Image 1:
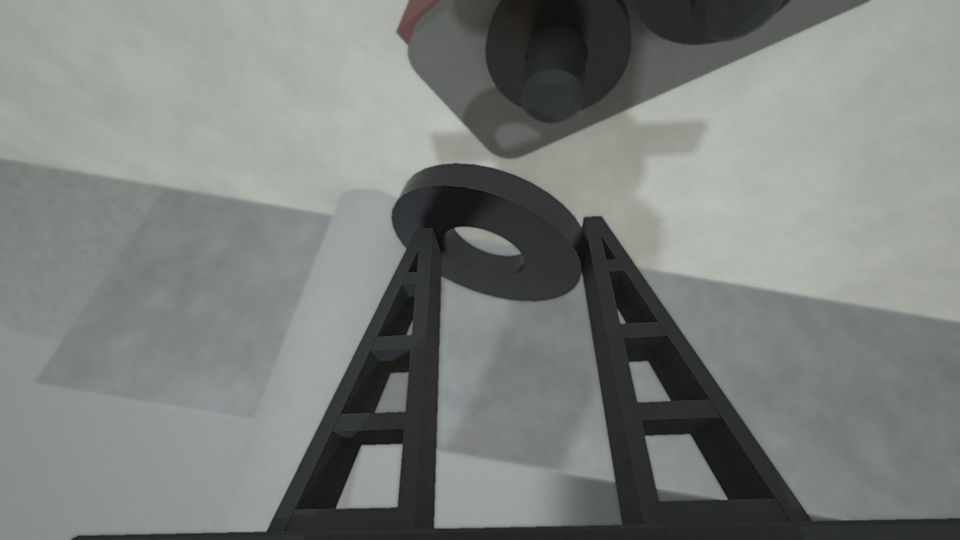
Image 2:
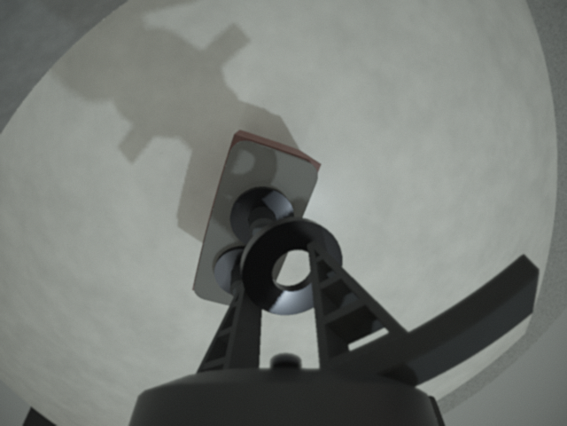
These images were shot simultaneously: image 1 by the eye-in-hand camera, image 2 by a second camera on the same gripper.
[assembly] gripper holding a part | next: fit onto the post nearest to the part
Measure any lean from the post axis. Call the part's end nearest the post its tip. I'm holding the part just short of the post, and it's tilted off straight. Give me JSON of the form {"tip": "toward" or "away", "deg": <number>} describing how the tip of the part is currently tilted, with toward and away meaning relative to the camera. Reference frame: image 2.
{"tip": "away", "deg": 6}
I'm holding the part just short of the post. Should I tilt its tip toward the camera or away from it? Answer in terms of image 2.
Toward the camera.
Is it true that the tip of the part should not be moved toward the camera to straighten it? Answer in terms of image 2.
No
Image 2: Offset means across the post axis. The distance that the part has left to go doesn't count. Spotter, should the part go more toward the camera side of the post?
No
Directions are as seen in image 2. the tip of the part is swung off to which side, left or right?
left
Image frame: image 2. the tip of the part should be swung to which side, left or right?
right
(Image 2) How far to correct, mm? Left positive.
9.3 mm
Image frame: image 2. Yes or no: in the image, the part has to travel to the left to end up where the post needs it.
Yes
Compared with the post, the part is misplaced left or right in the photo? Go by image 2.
Right
